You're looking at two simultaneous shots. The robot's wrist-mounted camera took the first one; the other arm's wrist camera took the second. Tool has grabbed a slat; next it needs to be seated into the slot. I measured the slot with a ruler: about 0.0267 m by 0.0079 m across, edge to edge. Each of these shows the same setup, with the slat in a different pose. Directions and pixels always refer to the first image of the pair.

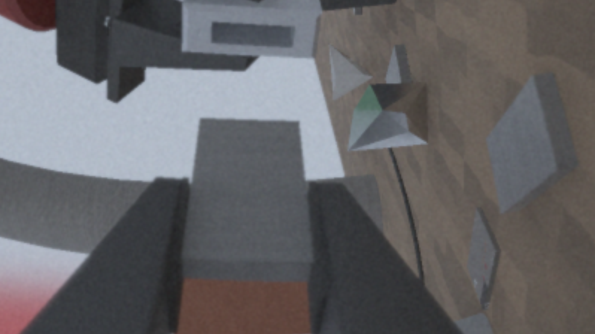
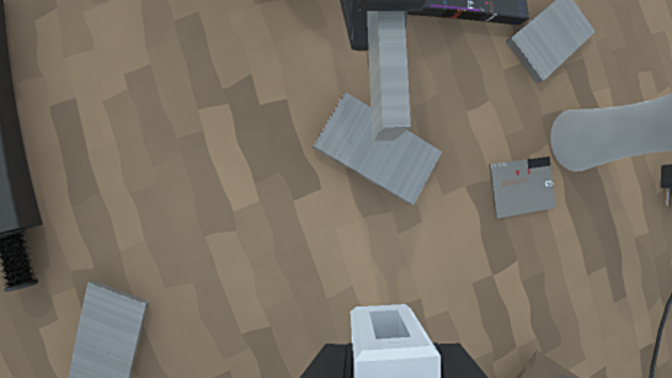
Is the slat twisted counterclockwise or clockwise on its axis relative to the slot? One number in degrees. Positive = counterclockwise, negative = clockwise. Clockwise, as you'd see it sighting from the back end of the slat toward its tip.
2

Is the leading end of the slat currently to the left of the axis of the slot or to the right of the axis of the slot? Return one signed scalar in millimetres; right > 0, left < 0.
-1
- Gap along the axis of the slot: 46 mm

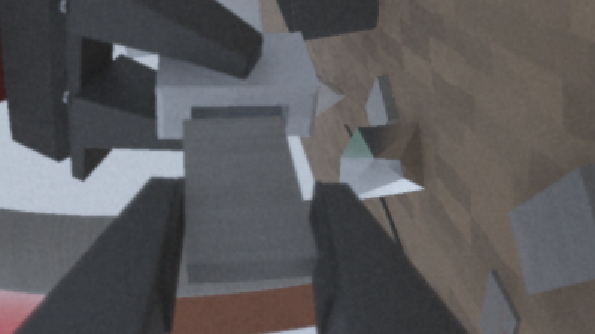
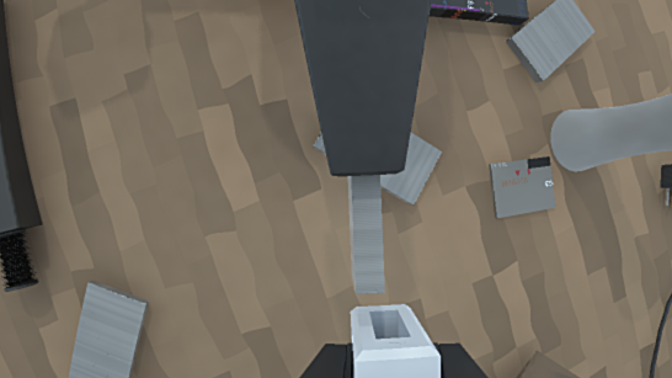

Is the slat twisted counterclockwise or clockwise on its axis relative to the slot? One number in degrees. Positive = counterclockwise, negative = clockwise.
1

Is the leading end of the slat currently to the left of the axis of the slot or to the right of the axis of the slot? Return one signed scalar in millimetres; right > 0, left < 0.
-2
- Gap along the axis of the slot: 11 mm

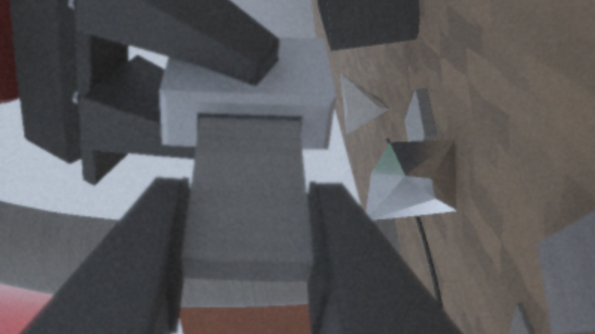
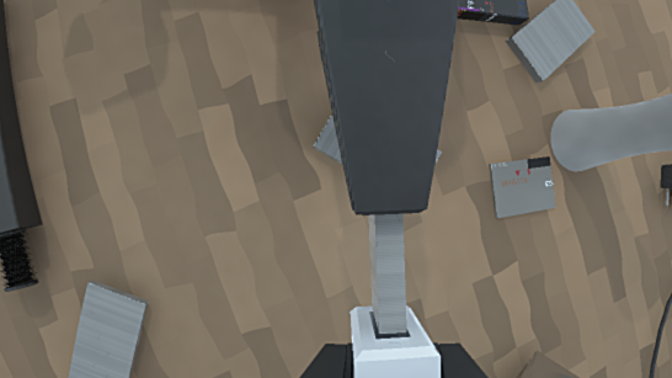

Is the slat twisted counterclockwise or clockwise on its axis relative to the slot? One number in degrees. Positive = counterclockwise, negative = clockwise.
0

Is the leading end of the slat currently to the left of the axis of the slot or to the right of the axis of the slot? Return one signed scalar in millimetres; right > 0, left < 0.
0
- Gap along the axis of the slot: 1 mm

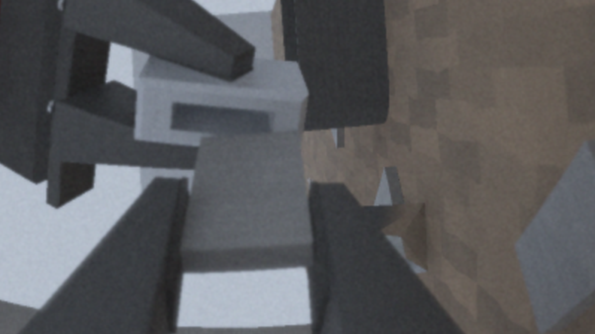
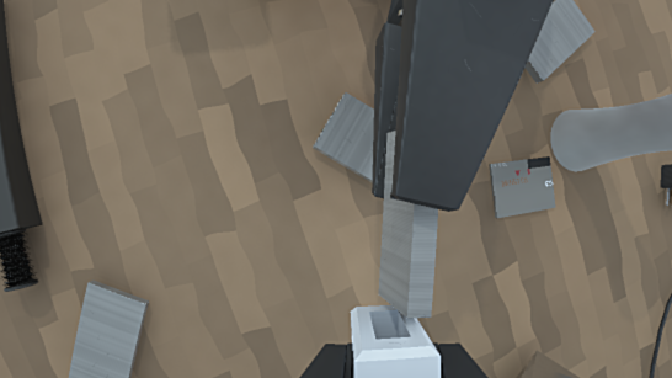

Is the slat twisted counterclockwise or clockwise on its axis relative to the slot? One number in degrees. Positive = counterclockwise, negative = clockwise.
12

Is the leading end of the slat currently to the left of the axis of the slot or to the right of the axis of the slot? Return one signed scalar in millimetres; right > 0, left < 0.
7
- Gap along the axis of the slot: 2 mm

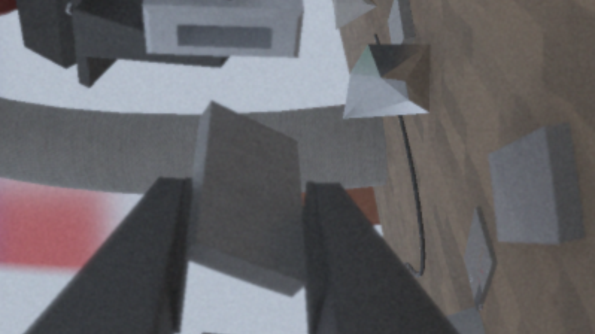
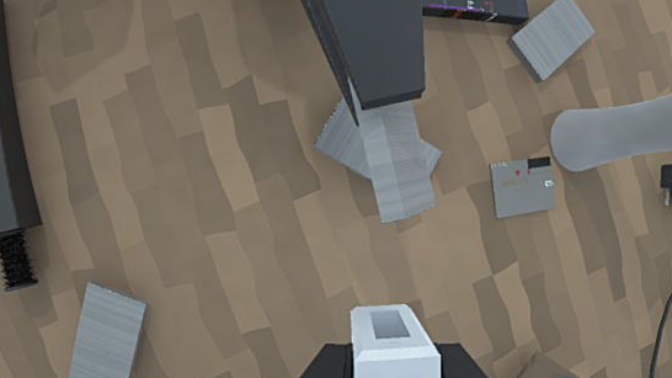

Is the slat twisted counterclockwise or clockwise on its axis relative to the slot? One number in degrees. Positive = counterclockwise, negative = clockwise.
-28

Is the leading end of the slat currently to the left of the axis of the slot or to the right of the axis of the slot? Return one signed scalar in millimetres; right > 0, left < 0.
7
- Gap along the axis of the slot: 27 mm
